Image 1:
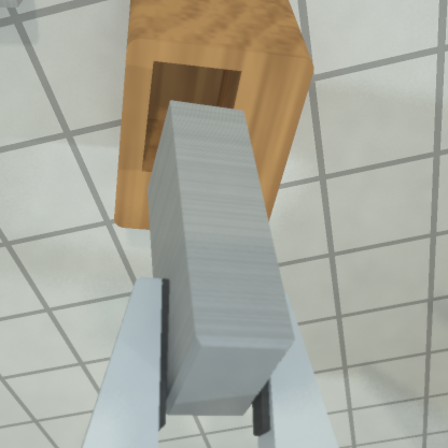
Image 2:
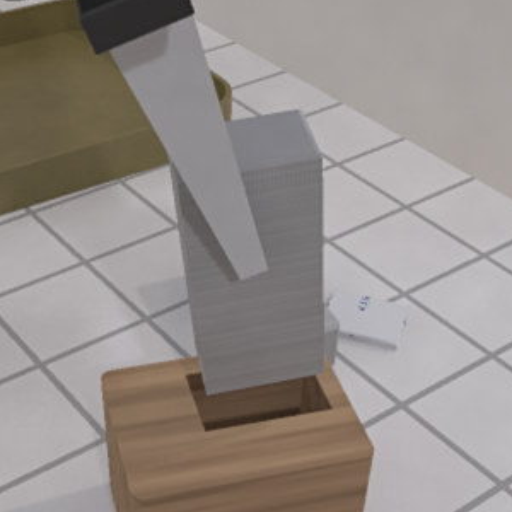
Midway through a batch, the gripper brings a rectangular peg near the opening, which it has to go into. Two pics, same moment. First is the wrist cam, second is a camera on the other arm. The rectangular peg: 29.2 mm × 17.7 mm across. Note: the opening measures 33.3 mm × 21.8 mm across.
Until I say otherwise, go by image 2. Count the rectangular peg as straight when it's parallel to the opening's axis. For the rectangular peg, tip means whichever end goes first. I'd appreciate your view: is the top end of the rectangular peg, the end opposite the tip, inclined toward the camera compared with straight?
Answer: Yes

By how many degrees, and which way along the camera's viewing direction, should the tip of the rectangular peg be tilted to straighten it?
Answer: 6° toward the camera

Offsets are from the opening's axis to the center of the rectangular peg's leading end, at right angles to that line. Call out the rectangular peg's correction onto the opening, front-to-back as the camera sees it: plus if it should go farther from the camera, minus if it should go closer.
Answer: +0.6 mm

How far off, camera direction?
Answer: 0.6 mm too close to the camera.

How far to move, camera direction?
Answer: 0.6 mm away from the camera.

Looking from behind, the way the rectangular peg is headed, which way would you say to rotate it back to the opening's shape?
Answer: Counterclockwise.

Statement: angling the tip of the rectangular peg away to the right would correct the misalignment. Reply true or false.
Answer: false

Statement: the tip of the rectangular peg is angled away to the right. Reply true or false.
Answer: true

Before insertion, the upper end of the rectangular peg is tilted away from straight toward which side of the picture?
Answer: Left
